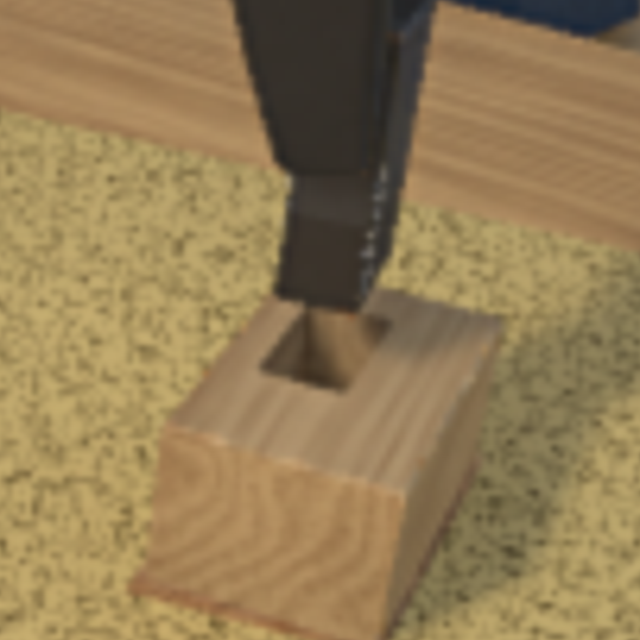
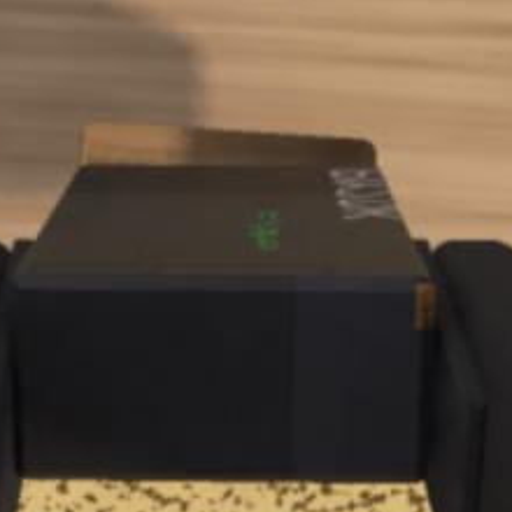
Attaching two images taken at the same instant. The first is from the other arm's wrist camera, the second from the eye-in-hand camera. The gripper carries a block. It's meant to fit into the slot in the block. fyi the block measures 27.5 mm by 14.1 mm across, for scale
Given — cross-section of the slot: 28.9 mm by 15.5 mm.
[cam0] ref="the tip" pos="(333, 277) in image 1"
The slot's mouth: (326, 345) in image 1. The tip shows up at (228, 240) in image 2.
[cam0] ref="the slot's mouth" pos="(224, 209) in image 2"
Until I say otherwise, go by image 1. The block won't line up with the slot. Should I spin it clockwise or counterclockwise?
Spin it 4° clockwise.
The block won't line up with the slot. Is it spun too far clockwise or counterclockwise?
It's spun 4° too far counterclockwise.
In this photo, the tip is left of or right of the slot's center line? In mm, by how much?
left, 0.7 mm
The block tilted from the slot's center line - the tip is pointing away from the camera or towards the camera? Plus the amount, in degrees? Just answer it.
towards, 3 deg
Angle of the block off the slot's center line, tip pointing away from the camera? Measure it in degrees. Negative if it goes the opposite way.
-3
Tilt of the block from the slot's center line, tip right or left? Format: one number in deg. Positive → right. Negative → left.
0
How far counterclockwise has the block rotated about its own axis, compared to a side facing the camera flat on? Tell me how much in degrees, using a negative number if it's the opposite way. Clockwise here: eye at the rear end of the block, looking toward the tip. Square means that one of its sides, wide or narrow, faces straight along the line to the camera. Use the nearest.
-10
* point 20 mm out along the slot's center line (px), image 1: (344, 239)
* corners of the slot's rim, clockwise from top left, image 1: (309, 298), (395, 320), (345, 395), (254, 370)
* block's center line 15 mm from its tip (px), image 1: (347, 194)
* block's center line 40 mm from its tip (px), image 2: (221, 357)
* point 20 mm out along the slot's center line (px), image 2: (232, 248)
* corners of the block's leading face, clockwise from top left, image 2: (86, 172), (372, 173), (369, 307), (88, 305)
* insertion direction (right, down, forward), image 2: [-0.01, -0.24, 0.97]
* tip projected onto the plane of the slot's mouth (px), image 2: (224, 216)
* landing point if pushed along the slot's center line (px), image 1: (323, 343)
